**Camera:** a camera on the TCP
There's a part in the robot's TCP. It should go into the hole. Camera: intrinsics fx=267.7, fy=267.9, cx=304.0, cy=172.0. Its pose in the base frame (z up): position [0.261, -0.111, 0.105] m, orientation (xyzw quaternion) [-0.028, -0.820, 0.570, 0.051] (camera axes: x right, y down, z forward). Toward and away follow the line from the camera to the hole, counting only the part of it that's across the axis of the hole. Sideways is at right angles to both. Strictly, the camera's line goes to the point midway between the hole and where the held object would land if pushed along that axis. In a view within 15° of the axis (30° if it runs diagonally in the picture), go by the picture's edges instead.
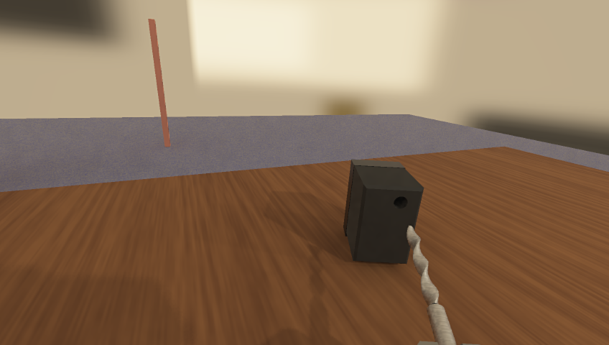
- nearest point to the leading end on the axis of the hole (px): [412, 220]
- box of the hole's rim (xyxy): [393, 196, 407, 208]
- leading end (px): [410, 229]

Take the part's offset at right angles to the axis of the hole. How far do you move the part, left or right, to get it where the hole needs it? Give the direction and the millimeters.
3.2 mm right

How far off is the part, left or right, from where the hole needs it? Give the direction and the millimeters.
3.2 mm left

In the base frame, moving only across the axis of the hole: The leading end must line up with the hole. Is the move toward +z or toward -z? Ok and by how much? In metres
+z, 0.0054 m

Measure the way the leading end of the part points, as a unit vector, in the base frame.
[-0.25, -0.96, 0.13]

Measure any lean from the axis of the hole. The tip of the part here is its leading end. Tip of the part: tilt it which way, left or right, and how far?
10° to the left

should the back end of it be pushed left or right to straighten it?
right
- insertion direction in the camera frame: [0.02, -0.35, 0.94]
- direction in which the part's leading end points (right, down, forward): [0.15, -0.46, 0.88]

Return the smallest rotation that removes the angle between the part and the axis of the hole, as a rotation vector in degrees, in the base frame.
[8, -1, 7]

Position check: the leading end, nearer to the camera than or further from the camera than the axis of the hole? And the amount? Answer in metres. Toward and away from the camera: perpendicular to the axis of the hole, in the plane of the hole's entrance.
further, 0.0043 m

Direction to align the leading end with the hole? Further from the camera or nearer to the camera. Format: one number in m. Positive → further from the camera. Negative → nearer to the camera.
-0.0043

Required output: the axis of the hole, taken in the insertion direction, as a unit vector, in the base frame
[-0.12, -0.99, 0.00]
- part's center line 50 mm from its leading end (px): [443, 334]
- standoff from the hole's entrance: 0.0178 m
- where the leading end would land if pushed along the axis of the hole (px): [399, 211]
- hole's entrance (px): [400, 202]
